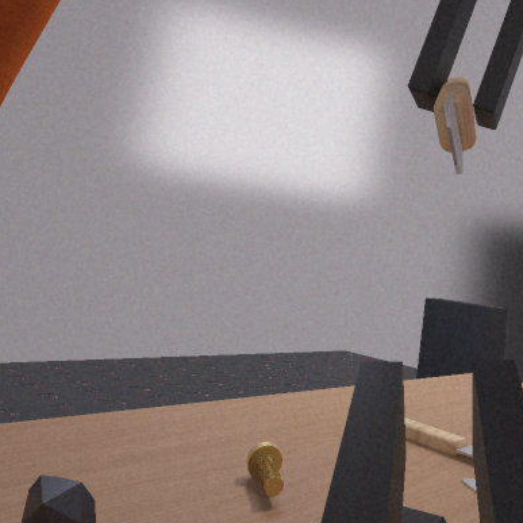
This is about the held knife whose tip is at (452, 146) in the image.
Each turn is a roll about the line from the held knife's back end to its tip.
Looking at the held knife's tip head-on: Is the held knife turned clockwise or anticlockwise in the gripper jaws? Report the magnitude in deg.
25° anticlockwise
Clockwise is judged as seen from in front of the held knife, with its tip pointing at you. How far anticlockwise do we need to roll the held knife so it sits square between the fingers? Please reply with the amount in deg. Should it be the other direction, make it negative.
-25
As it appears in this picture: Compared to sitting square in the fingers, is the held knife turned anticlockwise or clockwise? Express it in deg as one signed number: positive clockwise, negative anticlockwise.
-25
